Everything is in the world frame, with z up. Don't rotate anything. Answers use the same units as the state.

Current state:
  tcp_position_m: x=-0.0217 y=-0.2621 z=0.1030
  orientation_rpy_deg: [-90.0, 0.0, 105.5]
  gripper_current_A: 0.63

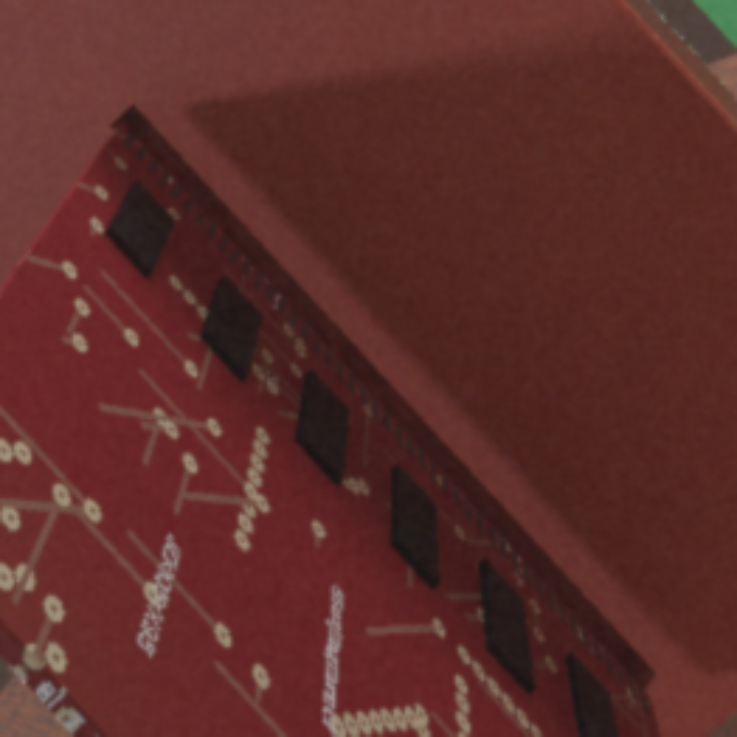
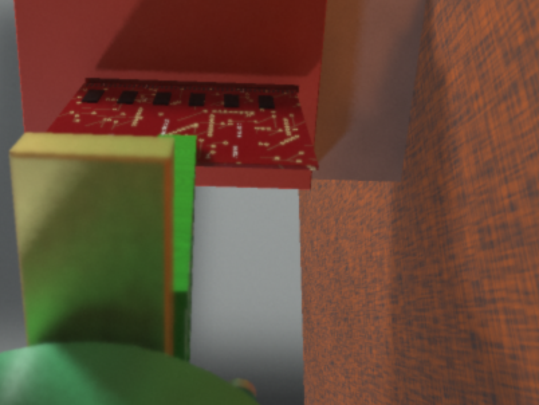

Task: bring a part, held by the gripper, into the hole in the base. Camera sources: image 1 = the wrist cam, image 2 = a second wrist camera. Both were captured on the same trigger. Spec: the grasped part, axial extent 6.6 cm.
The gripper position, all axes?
x=-0.0217 y=-0.2621 z=0.1030
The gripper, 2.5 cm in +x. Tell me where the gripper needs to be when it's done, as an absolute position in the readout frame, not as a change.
x=0.0033 y=-0.2621 z=0.1030
